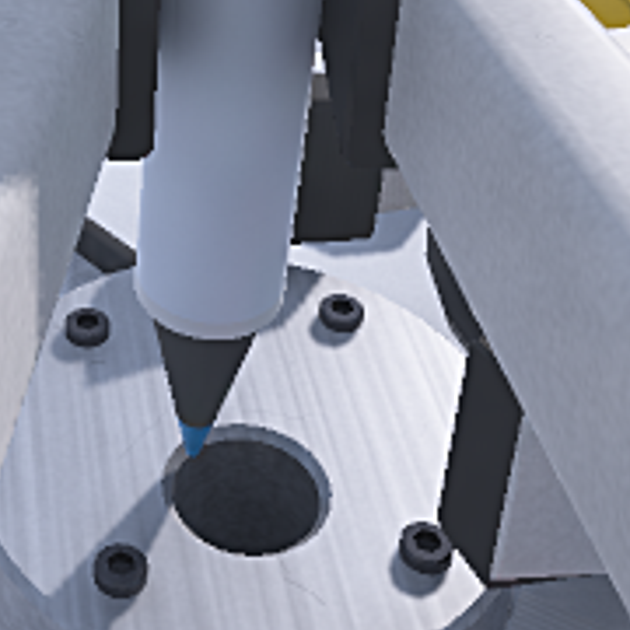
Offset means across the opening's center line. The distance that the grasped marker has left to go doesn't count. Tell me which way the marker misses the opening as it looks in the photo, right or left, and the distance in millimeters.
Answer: Left, 6.1 millimeters
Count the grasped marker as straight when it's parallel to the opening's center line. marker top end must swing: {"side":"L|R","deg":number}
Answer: {"side":"L","deg":2}
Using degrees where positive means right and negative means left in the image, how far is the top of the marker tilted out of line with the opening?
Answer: 2°
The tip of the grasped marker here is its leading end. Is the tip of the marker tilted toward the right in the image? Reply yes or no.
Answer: no
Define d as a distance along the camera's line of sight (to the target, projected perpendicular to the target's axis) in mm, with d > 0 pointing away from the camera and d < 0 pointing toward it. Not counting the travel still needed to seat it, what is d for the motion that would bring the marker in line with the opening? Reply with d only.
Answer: -4.1
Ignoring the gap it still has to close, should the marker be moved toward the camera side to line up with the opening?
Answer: Yes
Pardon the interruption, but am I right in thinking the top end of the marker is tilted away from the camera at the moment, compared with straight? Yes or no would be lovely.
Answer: No
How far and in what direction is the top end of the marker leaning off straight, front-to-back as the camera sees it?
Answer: 2° toward the camera
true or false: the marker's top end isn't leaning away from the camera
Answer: true
